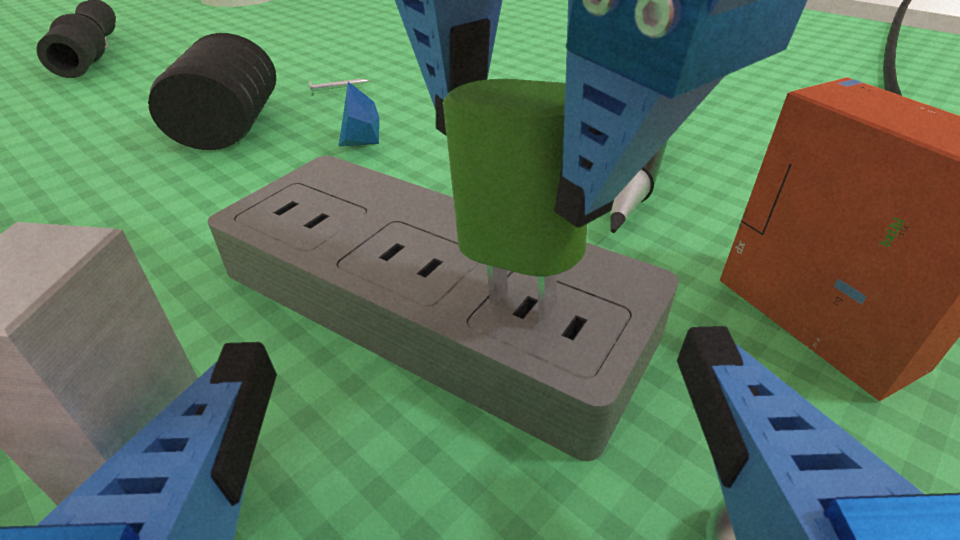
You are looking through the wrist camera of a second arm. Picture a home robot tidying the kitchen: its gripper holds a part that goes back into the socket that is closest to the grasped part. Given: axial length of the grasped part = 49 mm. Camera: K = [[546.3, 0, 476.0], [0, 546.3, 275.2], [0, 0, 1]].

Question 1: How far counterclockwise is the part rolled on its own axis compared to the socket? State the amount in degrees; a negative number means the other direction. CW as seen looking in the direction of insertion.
1.5

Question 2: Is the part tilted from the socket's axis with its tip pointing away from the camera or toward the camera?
toward

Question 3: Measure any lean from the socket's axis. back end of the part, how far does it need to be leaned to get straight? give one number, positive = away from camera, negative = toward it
-5.6°

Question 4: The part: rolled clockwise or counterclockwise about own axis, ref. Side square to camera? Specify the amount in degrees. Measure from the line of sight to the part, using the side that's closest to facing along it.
clockwise, 28.5°

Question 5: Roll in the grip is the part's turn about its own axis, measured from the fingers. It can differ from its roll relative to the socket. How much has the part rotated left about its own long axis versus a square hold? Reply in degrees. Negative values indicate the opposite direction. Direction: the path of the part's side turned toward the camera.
-19.6

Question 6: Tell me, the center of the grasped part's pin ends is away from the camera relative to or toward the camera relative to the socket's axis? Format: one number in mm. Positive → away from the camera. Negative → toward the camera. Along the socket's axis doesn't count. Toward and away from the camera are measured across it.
1.1

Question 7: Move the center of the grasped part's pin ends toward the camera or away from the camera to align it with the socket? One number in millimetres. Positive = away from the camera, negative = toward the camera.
-1.1

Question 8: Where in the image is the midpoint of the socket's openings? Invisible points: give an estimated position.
(549, 317)

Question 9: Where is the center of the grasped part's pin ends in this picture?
(522, 305)

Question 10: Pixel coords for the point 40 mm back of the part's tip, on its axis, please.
(517, 139)

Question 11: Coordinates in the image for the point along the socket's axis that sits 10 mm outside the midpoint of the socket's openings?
(553, 284)

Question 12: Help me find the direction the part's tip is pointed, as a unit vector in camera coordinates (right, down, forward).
[0.07, 0.83, 0.55]

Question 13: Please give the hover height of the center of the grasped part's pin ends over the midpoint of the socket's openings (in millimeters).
1.9 mm

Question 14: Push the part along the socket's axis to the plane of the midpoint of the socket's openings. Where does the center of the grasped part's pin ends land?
(522, 311)

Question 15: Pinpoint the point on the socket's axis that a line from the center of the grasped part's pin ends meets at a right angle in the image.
(550, 311)

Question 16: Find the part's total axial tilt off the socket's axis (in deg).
7.3°
